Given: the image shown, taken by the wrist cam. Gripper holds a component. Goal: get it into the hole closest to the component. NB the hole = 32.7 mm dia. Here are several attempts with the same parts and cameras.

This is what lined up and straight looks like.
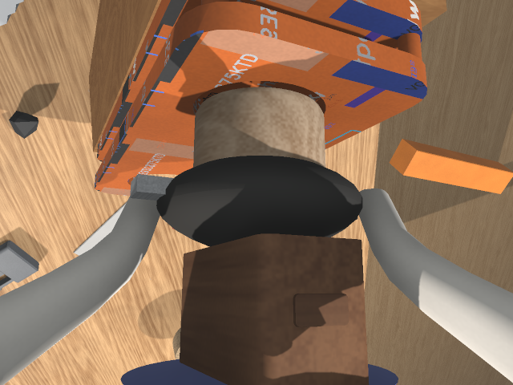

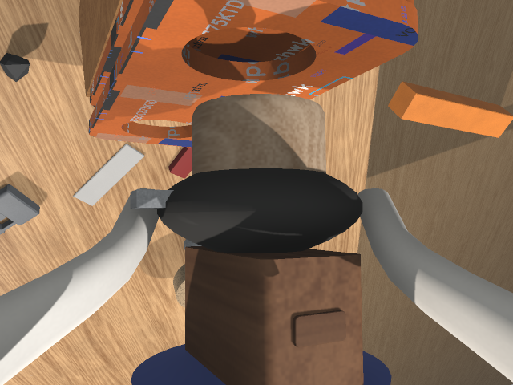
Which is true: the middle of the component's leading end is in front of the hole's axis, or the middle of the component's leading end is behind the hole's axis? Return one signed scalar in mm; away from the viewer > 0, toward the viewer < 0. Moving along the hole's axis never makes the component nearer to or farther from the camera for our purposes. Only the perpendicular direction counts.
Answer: -1.0
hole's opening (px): (249, 58)
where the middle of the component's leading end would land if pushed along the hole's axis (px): (258, 56)
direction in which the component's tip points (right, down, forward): [-0.01, -1.00, 0.06]

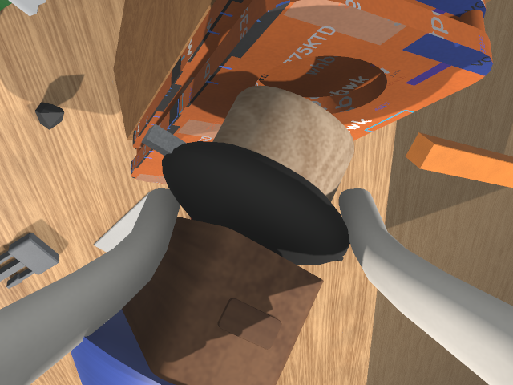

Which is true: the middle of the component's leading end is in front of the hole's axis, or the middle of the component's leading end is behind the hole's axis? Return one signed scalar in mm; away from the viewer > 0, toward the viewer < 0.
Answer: -0.8
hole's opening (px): (319, 89)
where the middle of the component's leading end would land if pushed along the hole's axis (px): (296, 89)
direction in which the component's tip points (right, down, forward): [0.45, -0.87, 0.19]

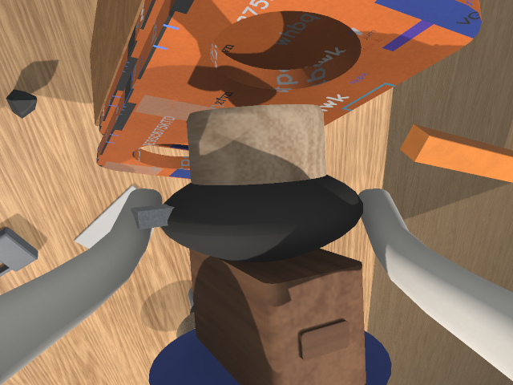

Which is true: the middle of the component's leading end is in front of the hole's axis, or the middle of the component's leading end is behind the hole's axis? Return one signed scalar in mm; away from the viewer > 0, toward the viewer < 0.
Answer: +7.7
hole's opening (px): (284, 56)
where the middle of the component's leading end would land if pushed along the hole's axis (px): (254, 73)
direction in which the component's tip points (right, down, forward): [-0.06, -0.99, -0.11]
